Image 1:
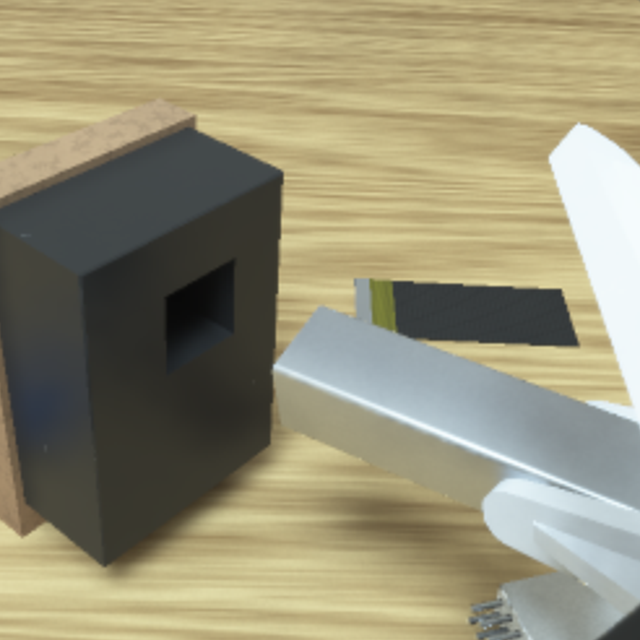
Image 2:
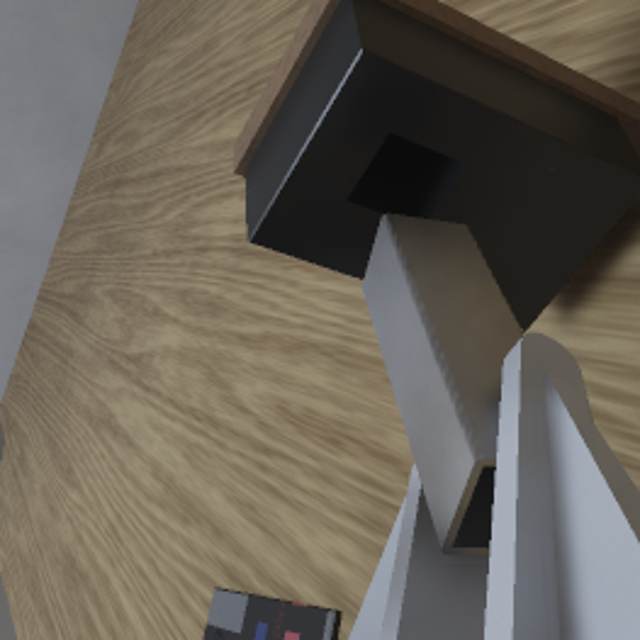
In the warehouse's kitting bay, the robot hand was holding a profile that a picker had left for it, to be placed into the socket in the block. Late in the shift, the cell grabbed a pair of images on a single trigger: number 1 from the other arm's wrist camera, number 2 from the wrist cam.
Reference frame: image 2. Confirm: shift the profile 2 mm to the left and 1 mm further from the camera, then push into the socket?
No. That move goes the wrong way. Tilt the profile's rear end 5.3 degrees to the left and 8.4 degrees further from the camera, pivoting on its tip. Turn it 13.3 degrees clockwise, as seen from its rear end. Shift the profile 2 mm to the right and 1 mm further from the camera. Then slide it straight in.
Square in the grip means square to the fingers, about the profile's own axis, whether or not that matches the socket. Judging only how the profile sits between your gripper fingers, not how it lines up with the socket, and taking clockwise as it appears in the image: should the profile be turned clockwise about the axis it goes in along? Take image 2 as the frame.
Yes
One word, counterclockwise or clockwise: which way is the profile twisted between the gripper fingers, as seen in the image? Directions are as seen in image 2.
counterclockwise
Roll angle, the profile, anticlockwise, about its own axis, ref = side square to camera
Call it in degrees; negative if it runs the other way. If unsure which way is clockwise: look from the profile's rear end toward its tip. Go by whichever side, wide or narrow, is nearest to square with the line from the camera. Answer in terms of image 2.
-34.1
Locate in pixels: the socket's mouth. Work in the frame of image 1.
(200, 316)
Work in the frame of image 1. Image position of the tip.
(301, 365)
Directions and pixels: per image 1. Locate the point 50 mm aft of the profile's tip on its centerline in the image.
(610, 489)
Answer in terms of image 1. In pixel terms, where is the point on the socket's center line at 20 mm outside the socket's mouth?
(289, 369)
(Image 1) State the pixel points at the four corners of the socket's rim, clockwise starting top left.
(164, 297), (234, 257), (233, 333), (166, 375)
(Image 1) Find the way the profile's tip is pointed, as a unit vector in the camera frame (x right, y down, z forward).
[-0.86, -0.33, 0.40]
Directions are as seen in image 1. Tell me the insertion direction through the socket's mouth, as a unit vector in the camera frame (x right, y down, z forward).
[-0.75, -0.42, 0.50]
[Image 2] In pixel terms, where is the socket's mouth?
(407, 182)
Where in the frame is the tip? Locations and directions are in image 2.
(415, 258)
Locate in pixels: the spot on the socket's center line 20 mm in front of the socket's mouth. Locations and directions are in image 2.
(423, 253)
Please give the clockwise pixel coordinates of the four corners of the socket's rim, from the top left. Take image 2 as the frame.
(390, 132), (467, 164), (422, 228), (346, 200)
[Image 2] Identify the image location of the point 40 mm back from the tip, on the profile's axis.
(478, 415)
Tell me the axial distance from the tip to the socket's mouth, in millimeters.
22 mm
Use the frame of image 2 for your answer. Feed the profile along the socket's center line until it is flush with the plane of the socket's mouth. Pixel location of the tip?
(397, 178)
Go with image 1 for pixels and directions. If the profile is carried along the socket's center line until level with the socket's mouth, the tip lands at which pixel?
(201, 306)
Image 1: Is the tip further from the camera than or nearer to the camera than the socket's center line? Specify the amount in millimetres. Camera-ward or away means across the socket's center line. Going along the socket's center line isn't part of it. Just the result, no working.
nearer, 1 mm
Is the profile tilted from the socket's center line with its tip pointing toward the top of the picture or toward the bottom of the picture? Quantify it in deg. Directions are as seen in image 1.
down, 8.0 degrees
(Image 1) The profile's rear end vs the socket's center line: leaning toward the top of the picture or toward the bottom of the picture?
up
